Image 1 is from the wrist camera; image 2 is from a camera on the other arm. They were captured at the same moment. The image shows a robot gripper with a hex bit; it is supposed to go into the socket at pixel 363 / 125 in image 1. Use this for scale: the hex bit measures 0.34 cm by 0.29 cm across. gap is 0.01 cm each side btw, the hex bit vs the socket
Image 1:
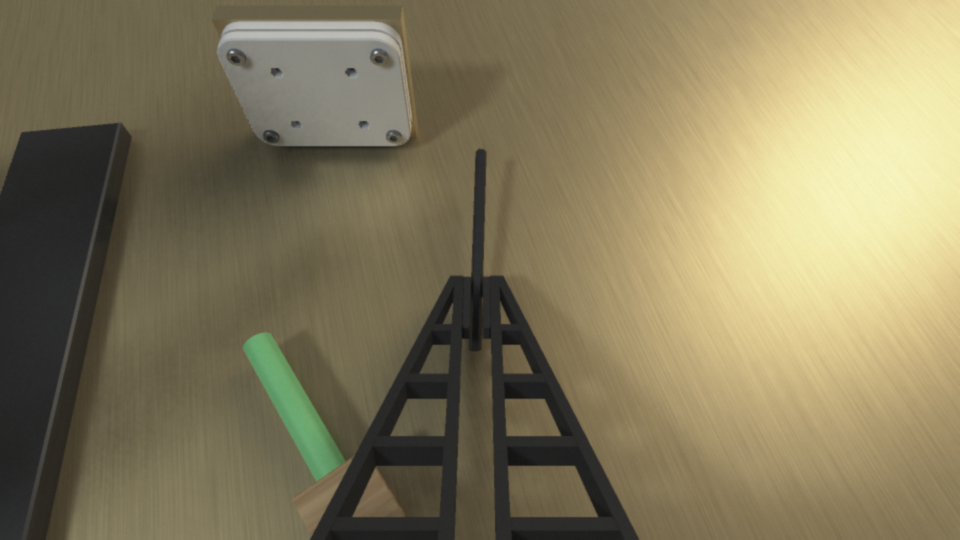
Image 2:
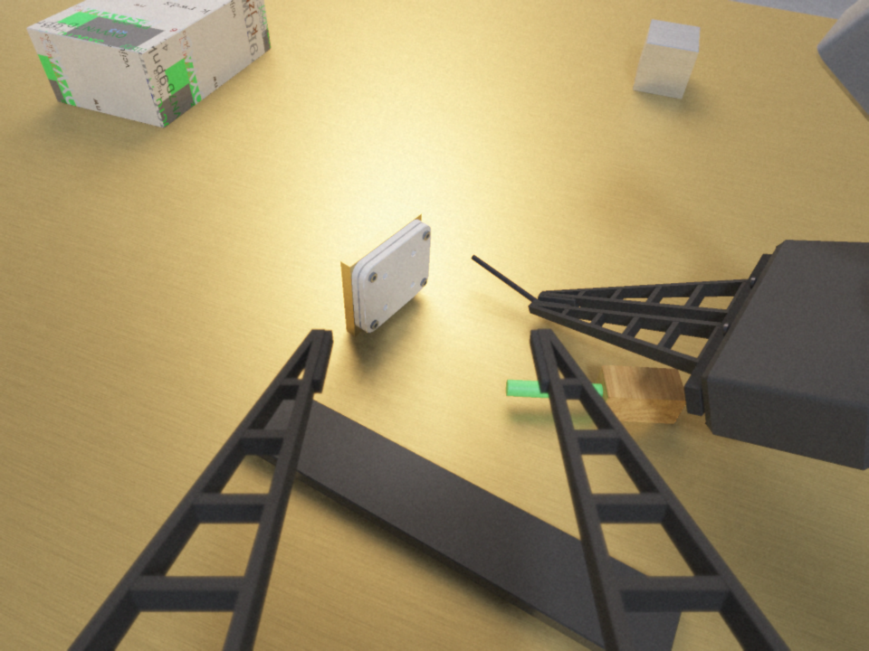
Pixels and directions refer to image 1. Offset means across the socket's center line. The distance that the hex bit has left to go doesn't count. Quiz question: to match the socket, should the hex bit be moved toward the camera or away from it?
Away from it
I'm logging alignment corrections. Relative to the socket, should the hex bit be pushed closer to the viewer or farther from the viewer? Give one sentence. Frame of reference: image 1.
It should be pushed farther from the viewer.
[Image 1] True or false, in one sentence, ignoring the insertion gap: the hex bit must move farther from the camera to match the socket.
True, it must move farther from the camera.
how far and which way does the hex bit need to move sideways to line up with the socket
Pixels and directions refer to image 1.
36.3 mm left
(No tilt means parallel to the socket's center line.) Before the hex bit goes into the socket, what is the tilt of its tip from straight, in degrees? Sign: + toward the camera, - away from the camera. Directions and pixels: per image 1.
+9°
